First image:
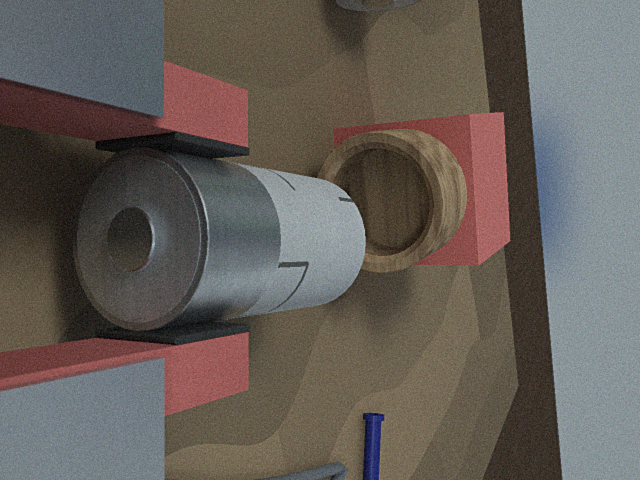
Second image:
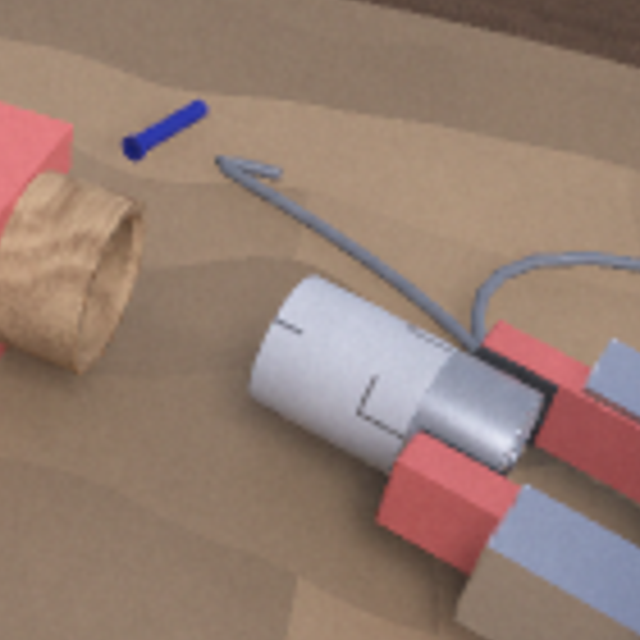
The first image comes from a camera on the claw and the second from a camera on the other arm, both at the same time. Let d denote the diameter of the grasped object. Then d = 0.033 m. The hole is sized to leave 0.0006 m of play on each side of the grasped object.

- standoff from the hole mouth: 42.8 mm
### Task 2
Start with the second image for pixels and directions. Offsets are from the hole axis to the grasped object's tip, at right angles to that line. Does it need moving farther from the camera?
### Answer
No.
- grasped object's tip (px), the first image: (308, 241)
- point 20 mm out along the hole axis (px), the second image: (189, 314)
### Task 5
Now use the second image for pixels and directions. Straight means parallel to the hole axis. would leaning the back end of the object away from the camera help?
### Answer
yes
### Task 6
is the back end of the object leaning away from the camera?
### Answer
no
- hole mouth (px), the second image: (112, 287)
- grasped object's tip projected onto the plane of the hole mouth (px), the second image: (119, 278)
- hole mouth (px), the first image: (375, 203)
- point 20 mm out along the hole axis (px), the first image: (346, 213)
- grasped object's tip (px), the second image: (284, 337)
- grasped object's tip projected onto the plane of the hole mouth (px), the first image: (375, 216)
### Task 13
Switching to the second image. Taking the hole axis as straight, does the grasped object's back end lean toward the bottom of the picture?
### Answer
yes
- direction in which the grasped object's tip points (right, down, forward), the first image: [0.49, 0.01, 0.87]
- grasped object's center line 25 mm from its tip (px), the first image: (252, 241)
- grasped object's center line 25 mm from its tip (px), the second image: (376, 386)
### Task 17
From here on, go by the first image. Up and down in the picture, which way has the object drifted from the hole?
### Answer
Down
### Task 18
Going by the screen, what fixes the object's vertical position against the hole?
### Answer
Bring it higher
